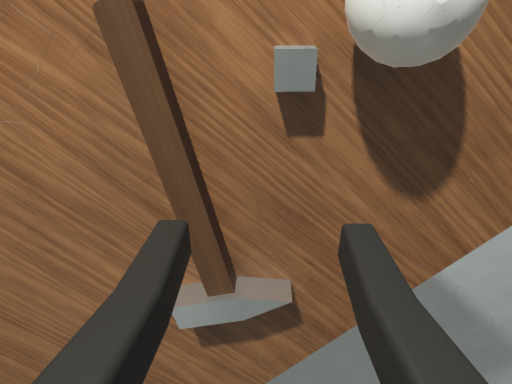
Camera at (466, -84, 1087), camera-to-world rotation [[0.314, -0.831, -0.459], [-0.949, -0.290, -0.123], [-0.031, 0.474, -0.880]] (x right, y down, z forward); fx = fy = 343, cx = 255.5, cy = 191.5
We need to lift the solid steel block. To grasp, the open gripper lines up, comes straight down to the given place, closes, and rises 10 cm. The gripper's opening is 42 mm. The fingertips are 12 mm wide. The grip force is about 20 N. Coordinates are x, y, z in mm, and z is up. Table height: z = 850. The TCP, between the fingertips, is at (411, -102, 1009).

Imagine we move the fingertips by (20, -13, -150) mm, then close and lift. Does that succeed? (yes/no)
yes
